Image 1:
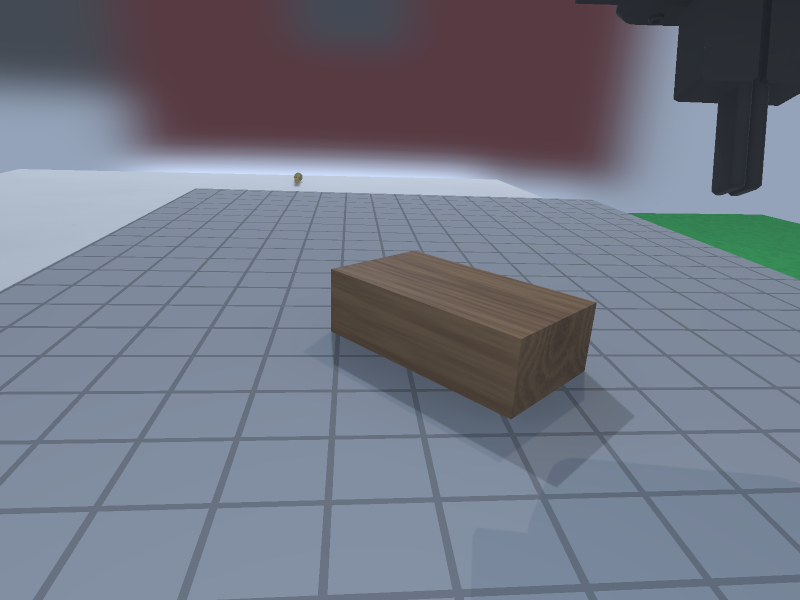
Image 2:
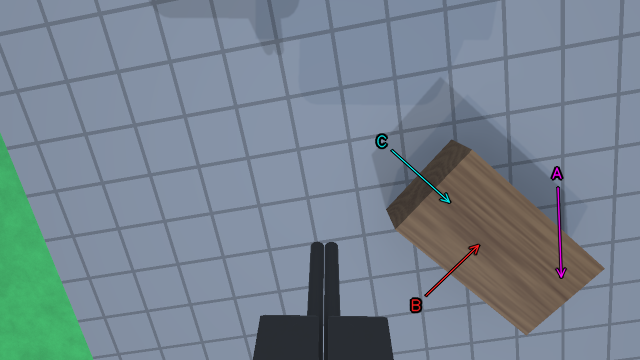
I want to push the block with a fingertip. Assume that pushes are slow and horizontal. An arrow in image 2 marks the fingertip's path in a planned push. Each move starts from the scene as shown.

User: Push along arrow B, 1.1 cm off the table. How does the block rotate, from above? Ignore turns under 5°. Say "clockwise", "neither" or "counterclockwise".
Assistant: neither

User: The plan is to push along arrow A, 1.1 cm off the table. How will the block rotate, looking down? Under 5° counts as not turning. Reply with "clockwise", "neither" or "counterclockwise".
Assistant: clockwise
